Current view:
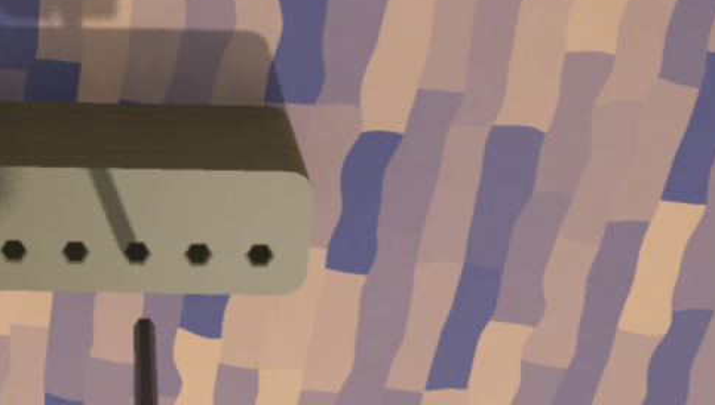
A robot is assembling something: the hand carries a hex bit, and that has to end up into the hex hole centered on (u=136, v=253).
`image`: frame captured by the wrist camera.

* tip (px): (144, 325)
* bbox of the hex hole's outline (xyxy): [124, 243, 148, 263]
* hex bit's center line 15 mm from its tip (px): (145, 387)
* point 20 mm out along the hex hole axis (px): (134, 324)
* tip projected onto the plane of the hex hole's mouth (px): (144, 283)
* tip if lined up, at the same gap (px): (135, 294)
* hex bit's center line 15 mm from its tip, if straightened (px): (143, 387)
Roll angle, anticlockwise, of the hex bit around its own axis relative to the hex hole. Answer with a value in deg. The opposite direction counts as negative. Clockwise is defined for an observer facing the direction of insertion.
+1
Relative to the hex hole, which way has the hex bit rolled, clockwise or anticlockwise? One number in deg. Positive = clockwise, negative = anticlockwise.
-1
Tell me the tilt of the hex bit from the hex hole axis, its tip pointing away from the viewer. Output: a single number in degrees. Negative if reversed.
0
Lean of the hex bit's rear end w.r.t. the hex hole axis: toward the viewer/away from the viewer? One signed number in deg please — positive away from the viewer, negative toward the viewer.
0
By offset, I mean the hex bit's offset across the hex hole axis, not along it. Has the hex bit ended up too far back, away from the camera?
Yes
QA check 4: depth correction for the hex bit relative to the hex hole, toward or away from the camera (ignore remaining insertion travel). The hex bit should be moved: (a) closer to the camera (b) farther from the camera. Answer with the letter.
a
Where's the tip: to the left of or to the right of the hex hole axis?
right
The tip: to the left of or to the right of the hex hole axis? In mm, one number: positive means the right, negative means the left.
+1
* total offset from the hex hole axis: 6 mm
